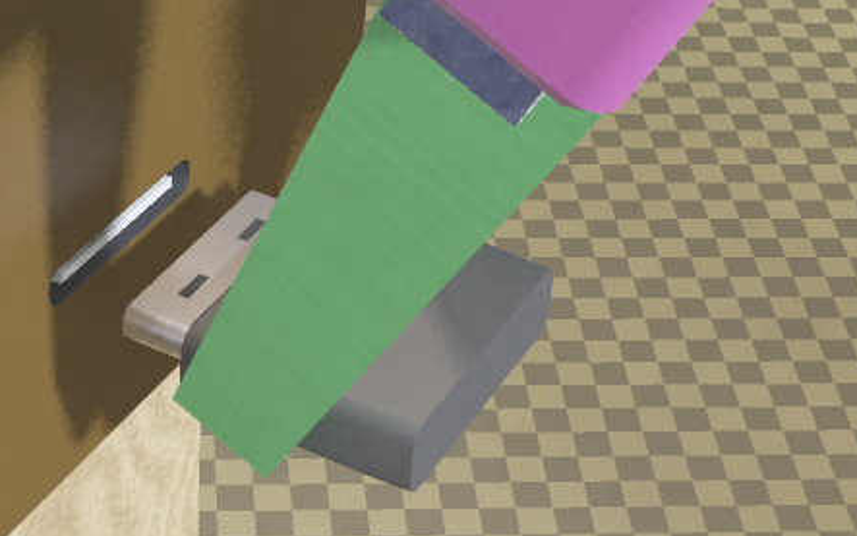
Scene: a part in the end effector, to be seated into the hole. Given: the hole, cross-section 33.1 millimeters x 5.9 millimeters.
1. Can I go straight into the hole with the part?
Yes. It's lined up and straight, so guide it straight in.
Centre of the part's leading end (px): [190, 260]
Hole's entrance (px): [122, 231]
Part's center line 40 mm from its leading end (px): [464, 368]
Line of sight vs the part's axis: 65°
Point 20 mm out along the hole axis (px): [251, 282]
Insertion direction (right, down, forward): [-0.86, -0.34, 0.38]
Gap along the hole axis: 11 mm
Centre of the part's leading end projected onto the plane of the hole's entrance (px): [121, 232]
